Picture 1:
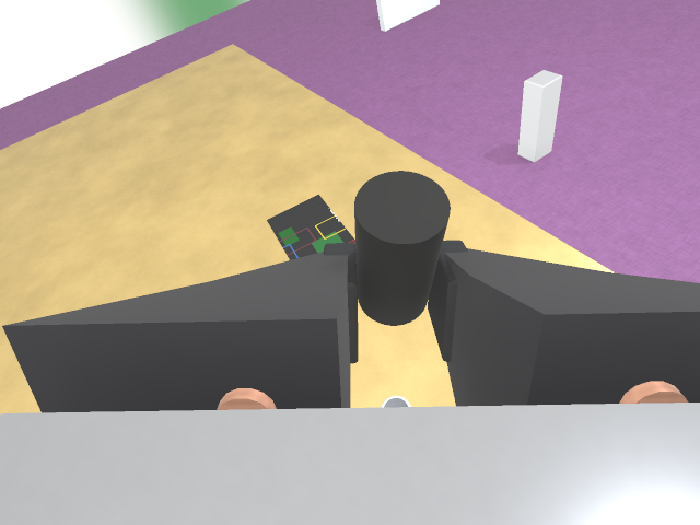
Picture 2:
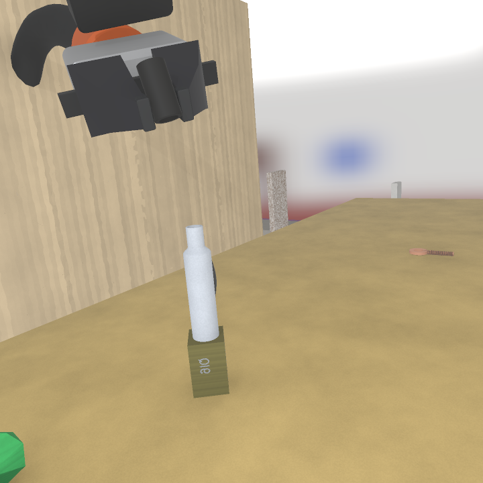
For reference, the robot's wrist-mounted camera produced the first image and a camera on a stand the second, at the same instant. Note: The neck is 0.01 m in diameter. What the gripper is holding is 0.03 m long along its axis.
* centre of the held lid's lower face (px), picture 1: [392, 294]
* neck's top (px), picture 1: [395, 410]
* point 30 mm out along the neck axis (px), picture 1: [381, 365]
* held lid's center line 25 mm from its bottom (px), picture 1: [400, 223]
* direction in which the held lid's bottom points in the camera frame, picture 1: [0.03, 0.55, 0.84]
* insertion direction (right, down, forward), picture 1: [0.21, 0.66, 0.72]
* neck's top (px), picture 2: [194, 226]
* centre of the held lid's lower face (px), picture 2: [168, 119]
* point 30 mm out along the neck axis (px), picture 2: [188, 174]
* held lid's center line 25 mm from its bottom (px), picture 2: [153, 72]
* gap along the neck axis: 60 mm
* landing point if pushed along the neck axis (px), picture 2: [181, 228]
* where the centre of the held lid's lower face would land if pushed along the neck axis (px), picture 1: [418, 406]
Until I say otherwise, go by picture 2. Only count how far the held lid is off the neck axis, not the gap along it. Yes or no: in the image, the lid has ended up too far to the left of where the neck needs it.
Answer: Yes
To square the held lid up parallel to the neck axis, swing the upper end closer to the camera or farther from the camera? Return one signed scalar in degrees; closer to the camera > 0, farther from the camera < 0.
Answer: 7
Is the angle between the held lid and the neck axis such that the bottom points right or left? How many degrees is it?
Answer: right, 12°
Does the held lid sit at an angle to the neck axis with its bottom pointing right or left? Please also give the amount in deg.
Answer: right, 12°
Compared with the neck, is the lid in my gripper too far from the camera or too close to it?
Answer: It's too close to the camera.
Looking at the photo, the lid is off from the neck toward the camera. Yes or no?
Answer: Yes
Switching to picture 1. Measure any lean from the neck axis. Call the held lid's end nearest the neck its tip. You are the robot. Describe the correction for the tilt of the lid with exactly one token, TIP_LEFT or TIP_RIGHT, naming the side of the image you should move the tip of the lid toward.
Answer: TIP_RIGHT
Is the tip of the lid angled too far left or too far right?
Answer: Too far left
